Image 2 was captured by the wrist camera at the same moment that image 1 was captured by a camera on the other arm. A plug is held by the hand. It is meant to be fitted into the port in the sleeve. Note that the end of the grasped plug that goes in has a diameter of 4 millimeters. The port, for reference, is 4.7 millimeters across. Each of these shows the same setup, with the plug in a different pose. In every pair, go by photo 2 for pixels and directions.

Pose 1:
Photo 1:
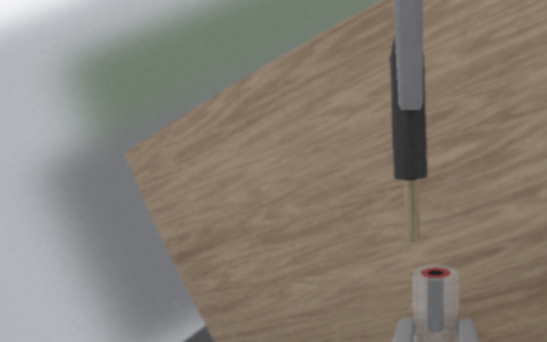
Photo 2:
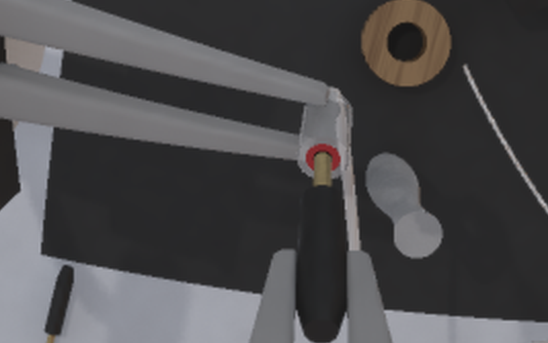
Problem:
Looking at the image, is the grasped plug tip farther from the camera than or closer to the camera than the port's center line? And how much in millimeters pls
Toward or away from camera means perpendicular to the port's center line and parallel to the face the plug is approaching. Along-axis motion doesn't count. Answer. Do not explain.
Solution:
6.4 mm closer

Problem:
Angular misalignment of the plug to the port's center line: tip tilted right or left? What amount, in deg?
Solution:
3° left
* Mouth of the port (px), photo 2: (322, 158)
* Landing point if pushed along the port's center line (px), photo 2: (325, 136)
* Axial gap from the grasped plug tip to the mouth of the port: 9.7 mm

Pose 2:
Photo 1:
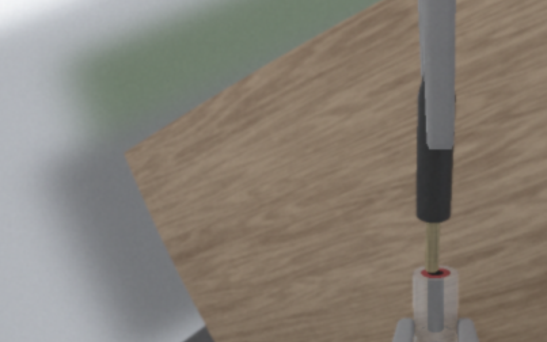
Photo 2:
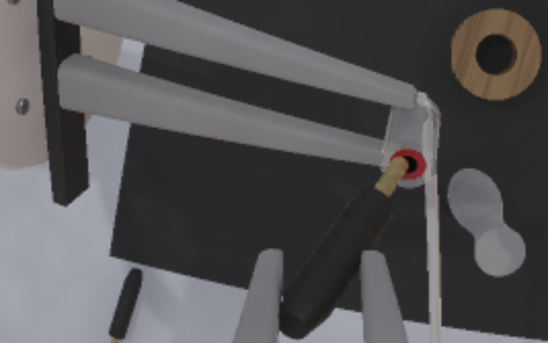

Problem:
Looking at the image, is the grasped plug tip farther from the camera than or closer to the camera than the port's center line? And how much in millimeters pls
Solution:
1.1 mm closer

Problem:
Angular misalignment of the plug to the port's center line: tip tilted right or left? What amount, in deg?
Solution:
14° right
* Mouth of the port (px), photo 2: (407, 164)
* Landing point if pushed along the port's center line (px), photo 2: (401, 159)
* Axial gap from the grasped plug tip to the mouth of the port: 1.5 mm

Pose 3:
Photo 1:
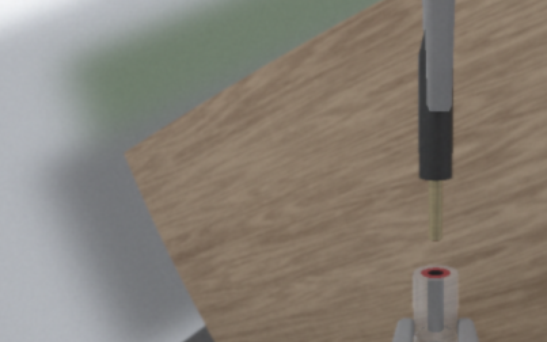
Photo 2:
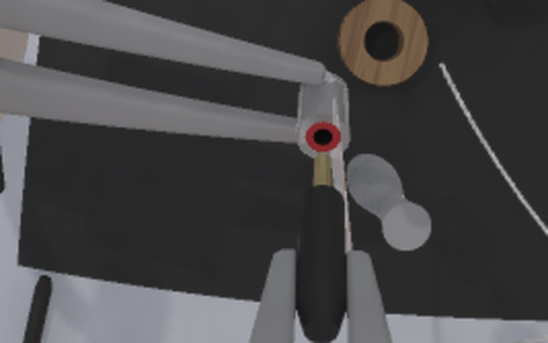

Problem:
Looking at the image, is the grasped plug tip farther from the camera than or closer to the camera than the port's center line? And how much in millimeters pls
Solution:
0.0 mm

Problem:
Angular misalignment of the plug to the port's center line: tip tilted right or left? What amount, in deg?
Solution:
0°
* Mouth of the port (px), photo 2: (323, 137)
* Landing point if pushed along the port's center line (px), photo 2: (323, 137)
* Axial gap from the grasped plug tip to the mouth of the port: 9.9 mm
